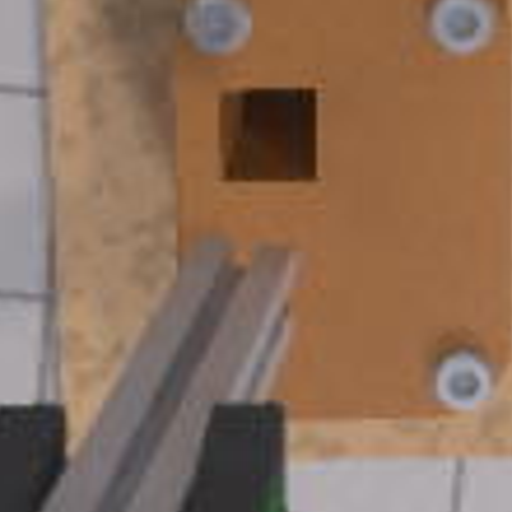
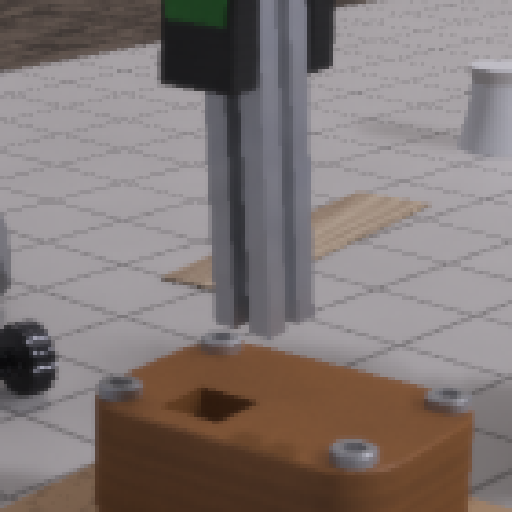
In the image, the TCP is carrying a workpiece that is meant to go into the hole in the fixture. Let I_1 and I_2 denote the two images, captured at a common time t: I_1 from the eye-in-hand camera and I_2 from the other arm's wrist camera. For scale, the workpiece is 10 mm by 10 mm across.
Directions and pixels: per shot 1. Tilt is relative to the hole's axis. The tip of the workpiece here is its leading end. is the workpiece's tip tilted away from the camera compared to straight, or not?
no
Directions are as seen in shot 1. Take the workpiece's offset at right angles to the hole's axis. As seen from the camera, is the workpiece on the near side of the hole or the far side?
far
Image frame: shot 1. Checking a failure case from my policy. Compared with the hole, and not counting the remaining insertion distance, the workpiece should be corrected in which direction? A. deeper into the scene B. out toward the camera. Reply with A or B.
B
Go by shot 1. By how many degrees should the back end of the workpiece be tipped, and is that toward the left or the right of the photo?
5.2°, toward the right.
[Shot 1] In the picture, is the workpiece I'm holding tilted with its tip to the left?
No
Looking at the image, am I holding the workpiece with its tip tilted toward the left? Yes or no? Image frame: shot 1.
No
